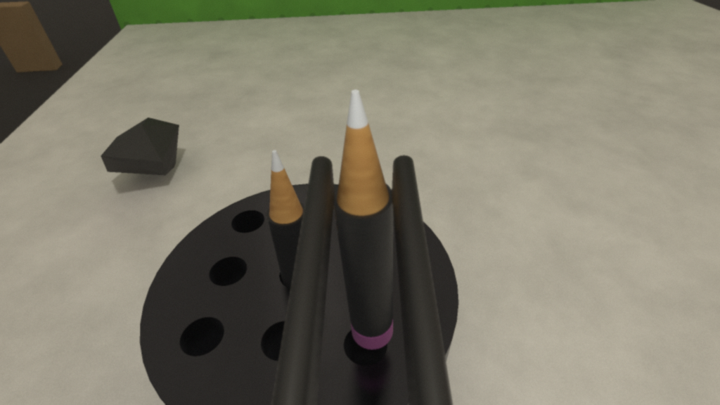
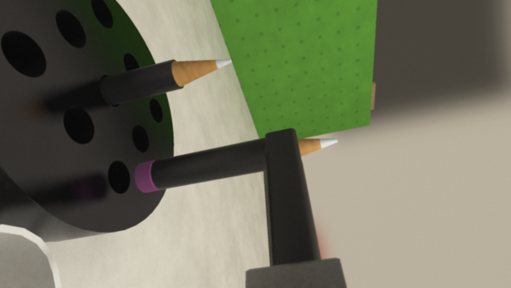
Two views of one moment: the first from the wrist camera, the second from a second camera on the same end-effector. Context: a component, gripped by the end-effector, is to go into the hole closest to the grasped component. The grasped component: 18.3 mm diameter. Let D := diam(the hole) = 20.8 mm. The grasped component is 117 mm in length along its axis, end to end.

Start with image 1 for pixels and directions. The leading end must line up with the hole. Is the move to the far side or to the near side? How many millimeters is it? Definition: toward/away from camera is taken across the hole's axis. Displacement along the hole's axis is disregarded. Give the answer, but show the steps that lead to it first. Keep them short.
Image 1: leading end at (372, 330), hole at (365, 344)
Image 2: leading end at (142, 177), hole at (119, 177)
Let g be the gap along the axis, d the offset away from image 1's camera, and s the offset to the right in image 1
s ≈ 3.2 mm
In image 1 it looks 5.7 mm out along the axis: 0.48 g + 0.88 d - 0.02 s = 5.7
In image 2 it looks 12.5 mm out along the axis: 0.81 g + 0.44 d + 0.38 s = 12.5
Solving: g = 14.7 mm, d = -1.5 mm
Answer: 1.5 mm to the far side
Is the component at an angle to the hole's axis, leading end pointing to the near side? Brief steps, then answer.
If it were straight, the component would be seen about 30° from end-on
It's seen about 28° from end-on
Its tail end leans 30 - 28 = 2° to the near side, so its leading end points to the far side
Answer: No
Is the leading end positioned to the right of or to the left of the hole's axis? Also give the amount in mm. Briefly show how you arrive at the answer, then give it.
Leading end at (372, 330), hole at (365, 344)
Gap along the axis ≈ 14.5 mm
Pushed straight in, it lands at (372, 346)
Its miss has a component of 6.9 px right
Scale that way ≈ 2.12 px/mm
Offset = 6.9 / 2.12 = 3.3 mm
Answer: 3.3 mm right
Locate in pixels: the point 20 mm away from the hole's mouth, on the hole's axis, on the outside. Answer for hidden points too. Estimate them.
(365, 321)
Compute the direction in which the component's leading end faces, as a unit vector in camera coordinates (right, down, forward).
[0.05, 0.72, 0.69]
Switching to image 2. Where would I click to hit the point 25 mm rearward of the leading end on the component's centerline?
(179, 170)
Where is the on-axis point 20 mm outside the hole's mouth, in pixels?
(149, 171)
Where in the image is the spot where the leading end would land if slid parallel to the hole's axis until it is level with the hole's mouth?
(121, 182)
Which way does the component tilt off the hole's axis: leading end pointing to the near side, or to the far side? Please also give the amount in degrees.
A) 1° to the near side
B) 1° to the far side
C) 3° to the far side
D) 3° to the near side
C
